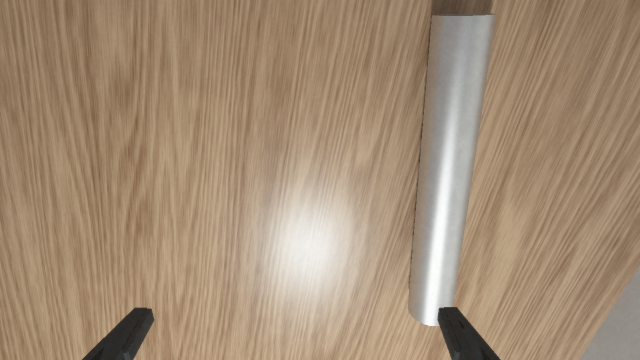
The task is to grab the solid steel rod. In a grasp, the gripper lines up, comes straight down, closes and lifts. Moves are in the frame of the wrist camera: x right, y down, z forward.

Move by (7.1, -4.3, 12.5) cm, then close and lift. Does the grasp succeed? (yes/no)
yes
